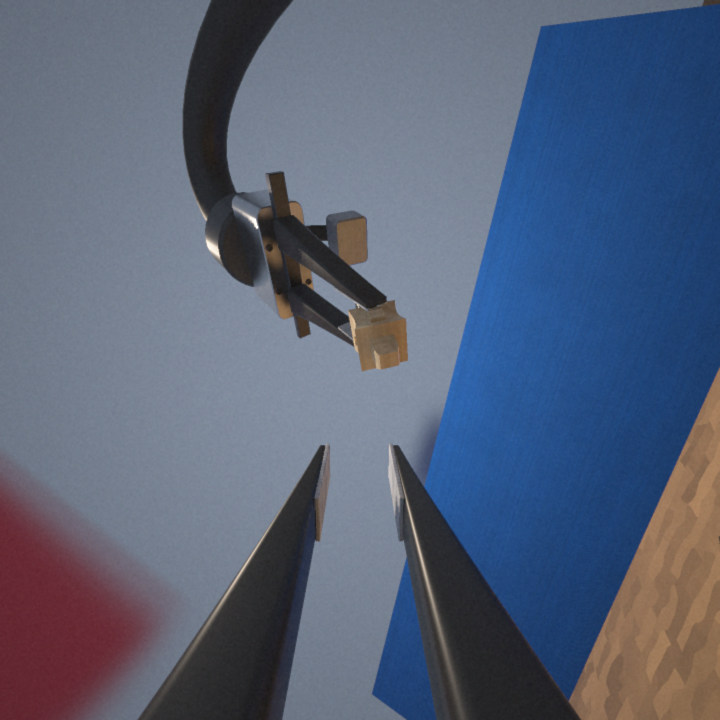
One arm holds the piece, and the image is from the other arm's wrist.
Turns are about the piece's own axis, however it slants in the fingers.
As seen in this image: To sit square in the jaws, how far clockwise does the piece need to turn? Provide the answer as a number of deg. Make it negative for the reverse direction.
5
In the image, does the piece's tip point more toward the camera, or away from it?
Toward
